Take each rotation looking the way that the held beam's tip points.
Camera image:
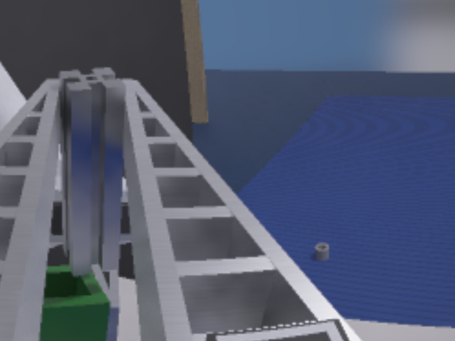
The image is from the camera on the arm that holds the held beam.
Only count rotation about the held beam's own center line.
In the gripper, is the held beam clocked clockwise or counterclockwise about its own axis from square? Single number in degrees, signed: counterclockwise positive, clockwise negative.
15

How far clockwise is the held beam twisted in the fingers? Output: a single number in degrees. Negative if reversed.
-15
